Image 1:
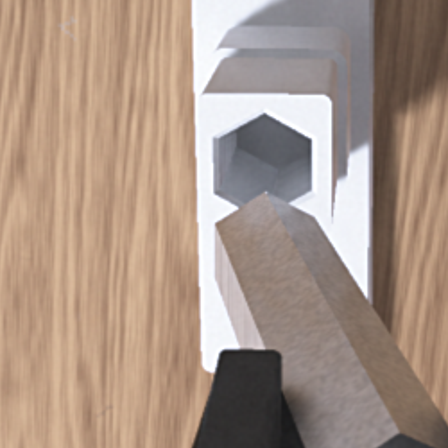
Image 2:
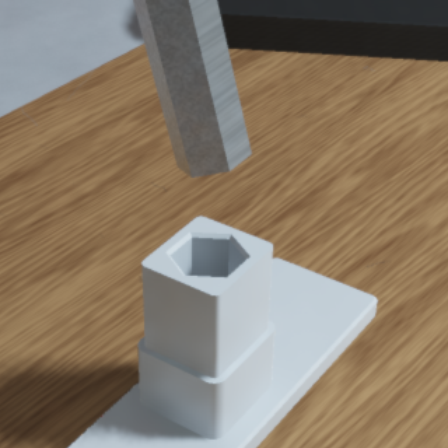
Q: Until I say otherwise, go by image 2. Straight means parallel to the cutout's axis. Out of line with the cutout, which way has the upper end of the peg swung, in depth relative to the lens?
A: Away from the lens
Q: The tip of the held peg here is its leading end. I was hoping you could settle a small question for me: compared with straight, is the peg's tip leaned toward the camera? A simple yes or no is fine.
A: Yes
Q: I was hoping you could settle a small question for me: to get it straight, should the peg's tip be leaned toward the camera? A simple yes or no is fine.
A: No
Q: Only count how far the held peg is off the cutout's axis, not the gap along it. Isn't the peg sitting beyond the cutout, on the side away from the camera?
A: Yes
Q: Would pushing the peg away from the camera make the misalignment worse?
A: Yes
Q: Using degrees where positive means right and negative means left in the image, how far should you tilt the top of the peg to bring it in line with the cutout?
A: 14°
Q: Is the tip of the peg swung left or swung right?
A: It's swung right.
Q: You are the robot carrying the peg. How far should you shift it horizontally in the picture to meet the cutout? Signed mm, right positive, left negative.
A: -1 mm
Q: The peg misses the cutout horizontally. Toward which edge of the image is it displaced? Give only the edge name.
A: right
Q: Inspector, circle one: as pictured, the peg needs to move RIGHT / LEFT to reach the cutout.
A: Left
